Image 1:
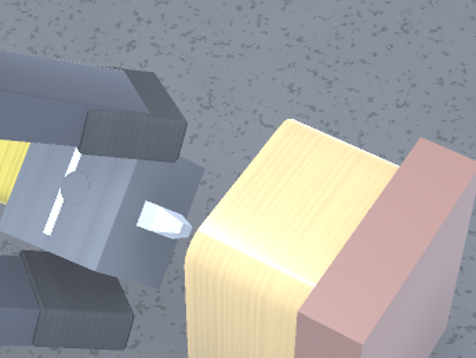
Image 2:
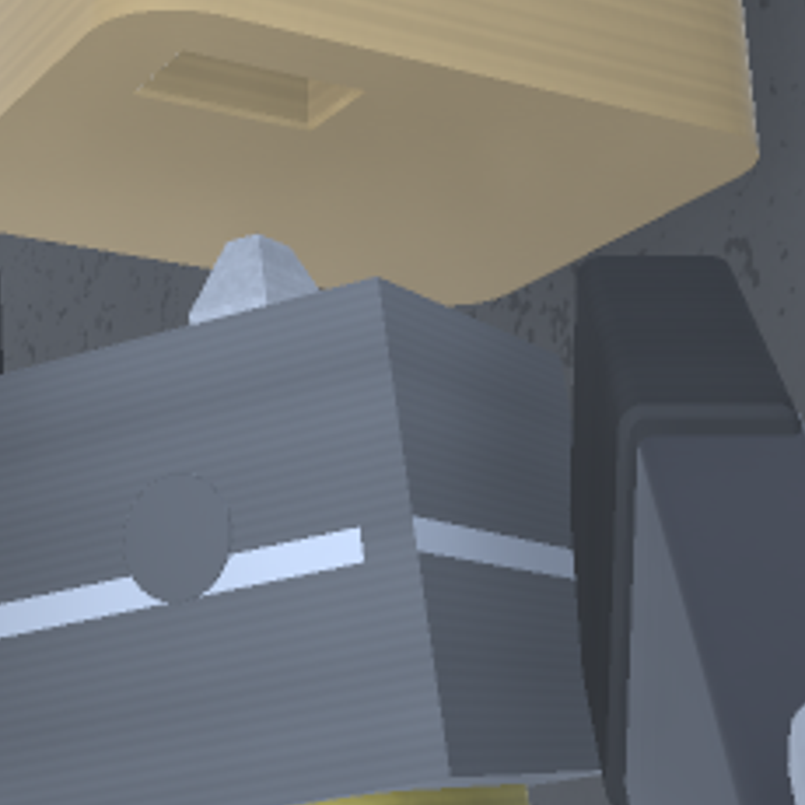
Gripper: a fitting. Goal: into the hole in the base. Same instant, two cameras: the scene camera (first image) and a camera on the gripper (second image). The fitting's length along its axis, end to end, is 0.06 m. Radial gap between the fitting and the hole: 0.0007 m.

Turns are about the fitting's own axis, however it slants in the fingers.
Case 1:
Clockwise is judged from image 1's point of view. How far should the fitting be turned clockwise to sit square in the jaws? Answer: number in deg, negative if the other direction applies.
-26

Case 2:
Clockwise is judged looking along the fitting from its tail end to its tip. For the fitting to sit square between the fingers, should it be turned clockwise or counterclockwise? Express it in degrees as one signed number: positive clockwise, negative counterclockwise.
26

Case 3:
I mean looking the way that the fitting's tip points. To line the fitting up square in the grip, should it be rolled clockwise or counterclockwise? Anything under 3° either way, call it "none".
Clockwise
